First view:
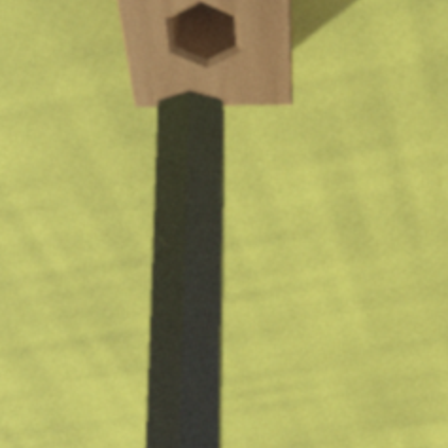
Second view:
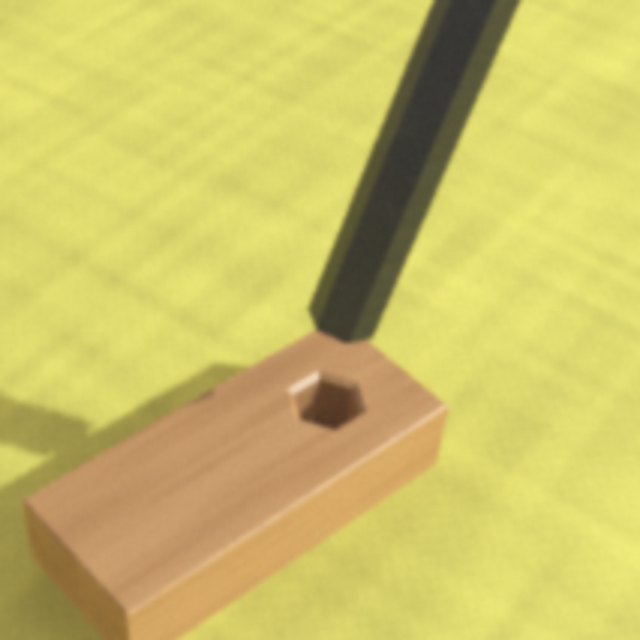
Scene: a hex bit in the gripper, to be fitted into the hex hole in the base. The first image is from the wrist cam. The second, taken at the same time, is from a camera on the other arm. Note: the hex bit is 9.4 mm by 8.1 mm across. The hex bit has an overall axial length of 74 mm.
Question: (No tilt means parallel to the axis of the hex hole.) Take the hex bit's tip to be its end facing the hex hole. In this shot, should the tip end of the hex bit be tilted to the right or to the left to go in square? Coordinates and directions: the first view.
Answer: It should be tilted to the right.
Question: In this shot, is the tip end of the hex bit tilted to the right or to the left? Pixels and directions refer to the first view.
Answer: It's tilted to the left.
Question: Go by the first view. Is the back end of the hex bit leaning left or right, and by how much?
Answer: Right, 3°
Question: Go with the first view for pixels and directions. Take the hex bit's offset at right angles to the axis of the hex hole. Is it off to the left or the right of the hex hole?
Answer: left
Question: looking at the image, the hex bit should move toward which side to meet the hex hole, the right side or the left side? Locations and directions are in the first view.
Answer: the right side
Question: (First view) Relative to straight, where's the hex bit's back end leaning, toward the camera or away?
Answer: It's leaning away from the camera.
